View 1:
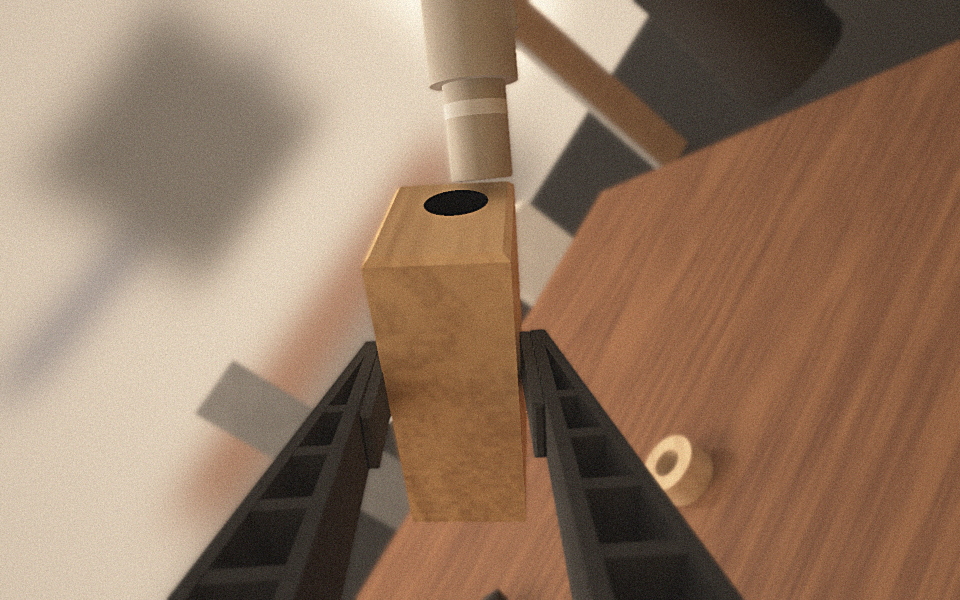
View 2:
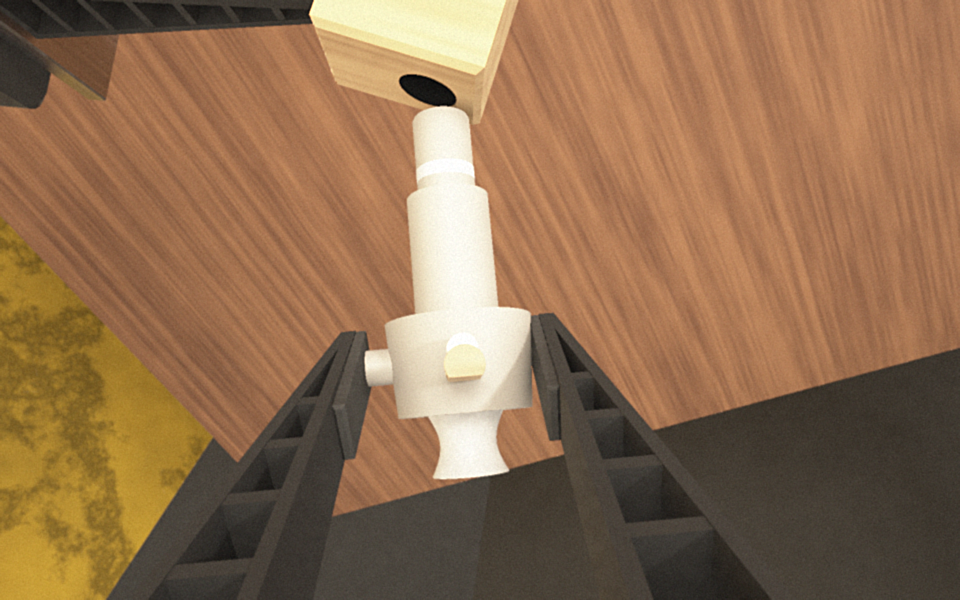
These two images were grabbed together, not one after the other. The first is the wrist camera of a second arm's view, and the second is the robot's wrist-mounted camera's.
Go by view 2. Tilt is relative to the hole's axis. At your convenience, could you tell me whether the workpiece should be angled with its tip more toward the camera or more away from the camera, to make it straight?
Toward
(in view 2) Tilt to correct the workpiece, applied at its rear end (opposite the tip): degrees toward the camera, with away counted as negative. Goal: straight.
-6.2°
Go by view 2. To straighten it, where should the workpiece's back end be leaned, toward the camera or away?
It should be leaned away from the camera.
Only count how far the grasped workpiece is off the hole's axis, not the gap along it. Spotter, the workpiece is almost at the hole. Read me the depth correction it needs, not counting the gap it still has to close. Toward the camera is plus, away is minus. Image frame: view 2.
+4 mm
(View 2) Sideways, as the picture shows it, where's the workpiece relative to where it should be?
Too far right
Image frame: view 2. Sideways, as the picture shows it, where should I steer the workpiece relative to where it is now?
Further left
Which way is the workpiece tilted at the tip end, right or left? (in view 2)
Left
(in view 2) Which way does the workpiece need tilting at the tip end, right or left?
Right
